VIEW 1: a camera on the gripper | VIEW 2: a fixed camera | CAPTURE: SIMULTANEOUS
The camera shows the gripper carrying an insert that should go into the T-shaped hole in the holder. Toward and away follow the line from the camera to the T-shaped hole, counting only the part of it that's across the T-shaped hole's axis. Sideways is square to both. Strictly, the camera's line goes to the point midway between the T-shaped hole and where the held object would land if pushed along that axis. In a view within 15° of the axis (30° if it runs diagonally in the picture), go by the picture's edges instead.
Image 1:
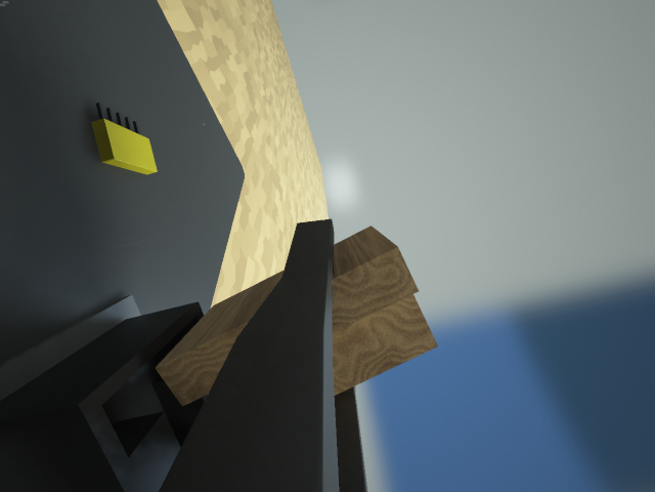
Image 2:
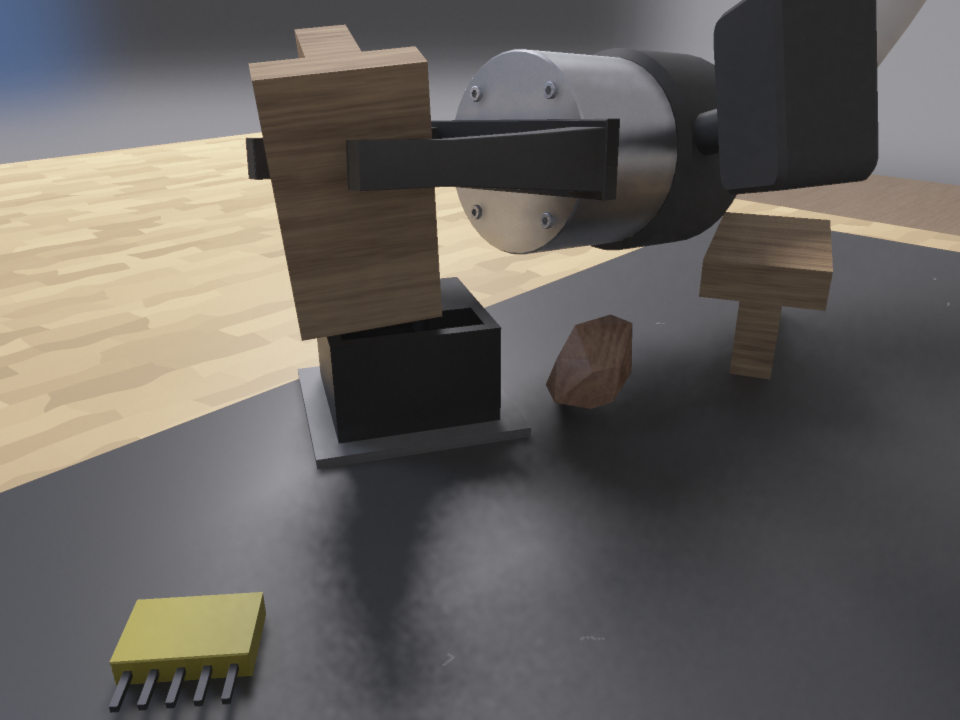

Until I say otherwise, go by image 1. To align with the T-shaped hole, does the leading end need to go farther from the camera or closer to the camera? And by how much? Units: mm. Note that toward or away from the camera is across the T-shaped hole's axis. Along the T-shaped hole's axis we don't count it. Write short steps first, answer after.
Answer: Image 1: leading end at (221, 377), T-shaped hole at (186, 407)
Image 2: leading end at (361, 292), T-shaped hole at (400, 308)
Let g be the gap along the axis, d the offset away from image 1's camera, and s the offset downward in image 1
s ≈ -6.9 mm
In image 1 it looks 10.8 mm out along the axis: 0.82 g + 0.58 d + 0.02 s = 10.8
In image 2 it looks -11.8 mm across the axis (right is positive): -0.91 d + 0.42 s = -11.8
Solving: g = 6.4 mm, d = 9.8 mm
So: 9.8 mm closer
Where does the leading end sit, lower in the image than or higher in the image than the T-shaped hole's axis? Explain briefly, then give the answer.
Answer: Leading end at (221, 377), T-shaped hole at (186, 407)
Gap along the axis ≈ 6.5 mm
Pushed straight in, it lands at (204, 381)
Its miss has a component of 22.9 px up in the image
Scale that way ≈ 3.31 px/mm
Offset = 22.9 / 3.31 = 6.9 mm
So: Higher
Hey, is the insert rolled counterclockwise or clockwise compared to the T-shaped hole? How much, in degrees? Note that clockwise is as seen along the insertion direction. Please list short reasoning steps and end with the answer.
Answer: Across its leading end, its midline runs from (190, 330) to (250, 421)
Matched to the T-shaped hole, that would run from (190, 330) to (251, 420)
So it's rolled about 0°
So: 0°
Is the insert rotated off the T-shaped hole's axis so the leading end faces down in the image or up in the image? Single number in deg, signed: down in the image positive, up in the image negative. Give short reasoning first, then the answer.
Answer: Leading end at (221, 377)
50 mm back along its center line: (347, 315)
If it were straight, that would be at (358, 348)
The difference has a component of 33.0 px up in the image
At about 3.06 px/mm, that's 33.0 / 3.06 = 10.8 mm
Its back end leans asin(10.8 / 50) = 12° that way, so its leading end points down in the image
So: 12
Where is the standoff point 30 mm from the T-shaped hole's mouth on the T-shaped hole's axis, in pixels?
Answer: (276, 389)
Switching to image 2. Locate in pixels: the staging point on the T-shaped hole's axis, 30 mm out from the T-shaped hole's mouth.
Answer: (396, 214)
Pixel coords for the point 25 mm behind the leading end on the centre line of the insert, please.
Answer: (352, 218)
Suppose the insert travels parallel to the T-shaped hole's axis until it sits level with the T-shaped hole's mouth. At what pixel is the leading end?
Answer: (363, 312)
